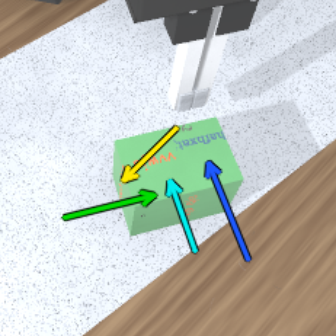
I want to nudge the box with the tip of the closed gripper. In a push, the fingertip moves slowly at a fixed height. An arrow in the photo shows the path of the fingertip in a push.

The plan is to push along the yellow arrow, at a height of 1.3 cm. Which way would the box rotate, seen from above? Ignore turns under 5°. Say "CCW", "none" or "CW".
CCW
